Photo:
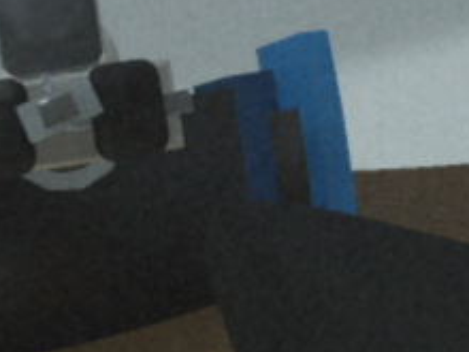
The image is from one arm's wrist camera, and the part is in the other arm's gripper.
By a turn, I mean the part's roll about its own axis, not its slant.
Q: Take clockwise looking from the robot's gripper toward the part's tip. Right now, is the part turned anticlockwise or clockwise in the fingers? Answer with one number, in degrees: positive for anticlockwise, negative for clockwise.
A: -16
